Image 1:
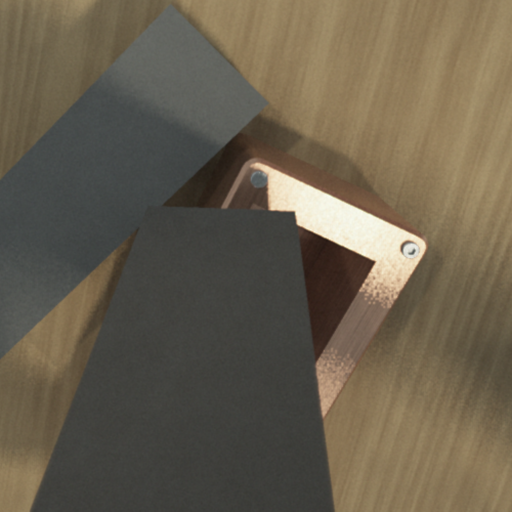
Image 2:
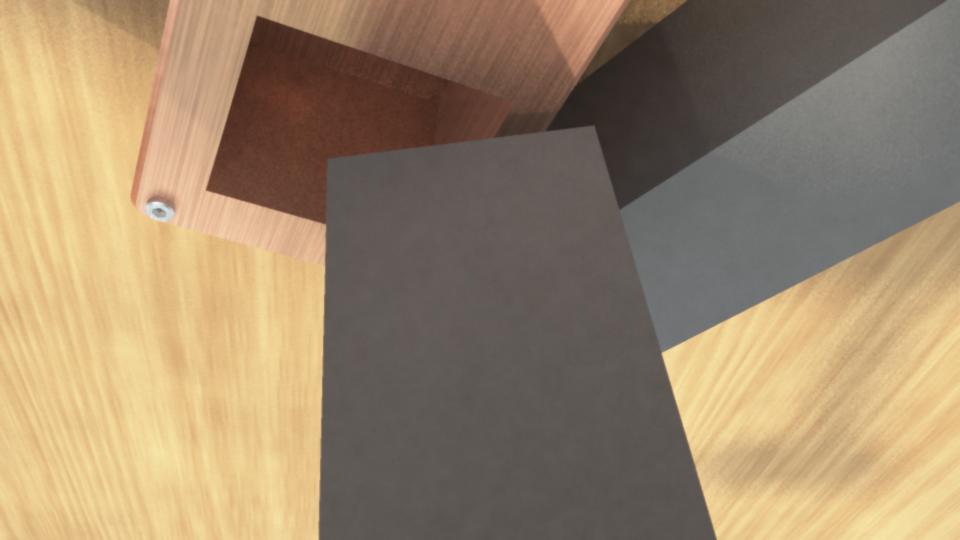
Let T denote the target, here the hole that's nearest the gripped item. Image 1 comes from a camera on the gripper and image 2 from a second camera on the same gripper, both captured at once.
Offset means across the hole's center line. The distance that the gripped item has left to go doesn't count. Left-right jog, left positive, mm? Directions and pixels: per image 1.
-15.5 mm
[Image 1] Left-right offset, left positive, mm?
15.5 mm
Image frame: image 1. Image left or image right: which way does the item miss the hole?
Image left
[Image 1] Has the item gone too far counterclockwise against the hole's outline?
Yes
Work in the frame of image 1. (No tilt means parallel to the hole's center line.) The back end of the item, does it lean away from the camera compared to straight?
Yes
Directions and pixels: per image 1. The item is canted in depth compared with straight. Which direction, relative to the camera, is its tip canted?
Toward the camera
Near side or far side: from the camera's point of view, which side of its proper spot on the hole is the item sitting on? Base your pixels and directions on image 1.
Near side
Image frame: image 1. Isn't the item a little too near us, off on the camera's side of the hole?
Yes
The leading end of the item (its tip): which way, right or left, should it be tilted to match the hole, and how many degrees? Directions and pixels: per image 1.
Left, 9°
